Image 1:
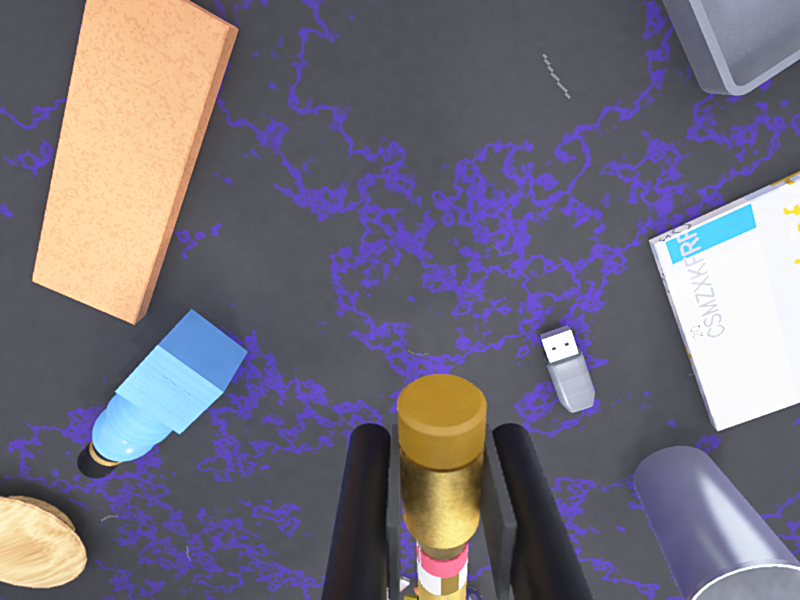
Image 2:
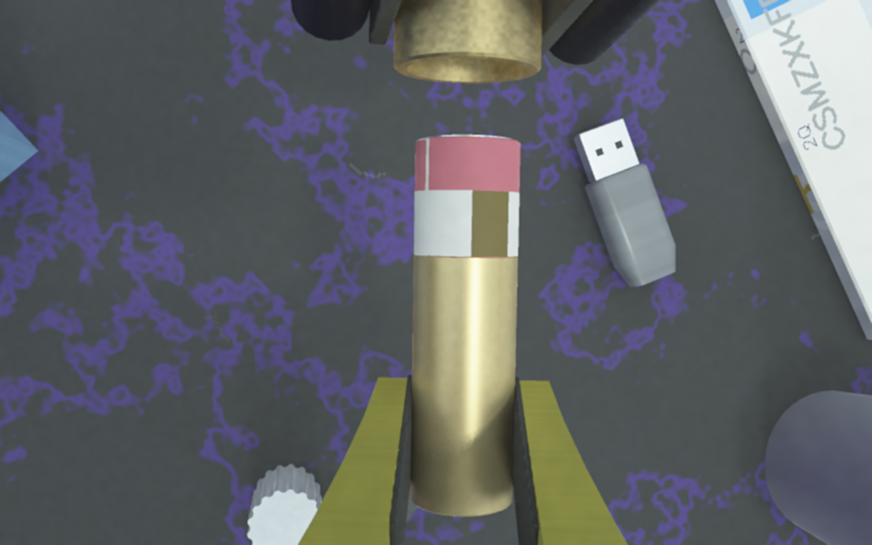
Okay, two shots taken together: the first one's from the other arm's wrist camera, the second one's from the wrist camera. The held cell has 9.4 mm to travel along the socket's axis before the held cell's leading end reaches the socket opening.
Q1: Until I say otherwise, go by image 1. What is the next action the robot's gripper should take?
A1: It's lined up and straight, so slide it straight in.
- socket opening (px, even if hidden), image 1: (441, 513)
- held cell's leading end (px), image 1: (442, 537)
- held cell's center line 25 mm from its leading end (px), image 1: (442, 588)
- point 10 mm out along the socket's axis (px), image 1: (441, 536)
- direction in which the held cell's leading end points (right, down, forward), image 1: [-0.04, -0.86, -0.50]
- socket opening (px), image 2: (466, 70)
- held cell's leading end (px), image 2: (467, 140)
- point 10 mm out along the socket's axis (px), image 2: (465, 144)
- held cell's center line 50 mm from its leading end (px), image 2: (461, 500)
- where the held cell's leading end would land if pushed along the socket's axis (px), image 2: (469, 70)
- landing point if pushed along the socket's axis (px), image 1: (442, 515)

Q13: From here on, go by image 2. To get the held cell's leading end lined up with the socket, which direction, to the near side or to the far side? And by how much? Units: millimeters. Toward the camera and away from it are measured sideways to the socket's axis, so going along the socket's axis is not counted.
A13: far side, 0.4 mm
